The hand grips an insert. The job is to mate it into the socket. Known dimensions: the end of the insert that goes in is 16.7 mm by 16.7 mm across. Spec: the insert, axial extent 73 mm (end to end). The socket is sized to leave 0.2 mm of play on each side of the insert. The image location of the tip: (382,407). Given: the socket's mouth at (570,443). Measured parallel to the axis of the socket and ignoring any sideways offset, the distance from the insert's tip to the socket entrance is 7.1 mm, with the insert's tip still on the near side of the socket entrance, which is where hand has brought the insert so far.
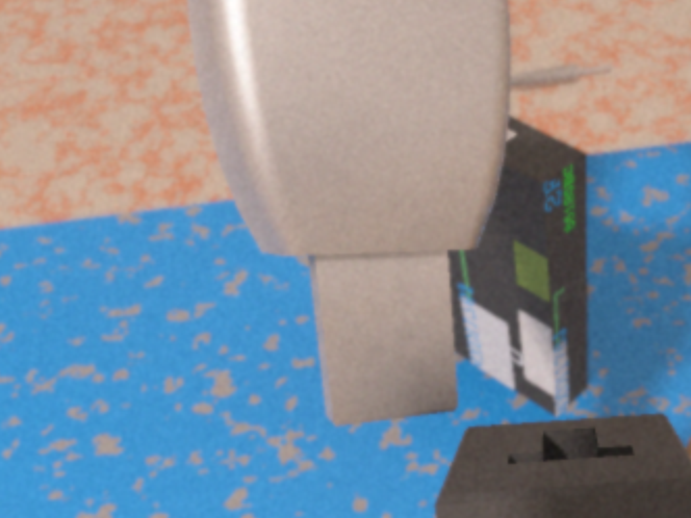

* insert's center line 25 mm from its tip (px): (364,223)
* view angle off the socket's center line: 75°
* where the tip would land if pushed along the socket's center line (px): (388,456)
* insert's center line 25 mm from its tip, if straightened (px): (357,224)
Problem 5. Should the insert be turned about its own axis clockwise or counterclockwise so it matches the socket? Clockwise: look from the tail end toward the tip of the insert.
clockwise
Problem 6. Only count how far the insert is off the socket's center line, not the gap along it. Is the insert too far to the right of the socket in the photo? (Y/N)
N
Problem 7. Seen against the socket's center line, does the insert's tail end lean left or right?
right
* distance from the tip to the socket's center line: 26 mm
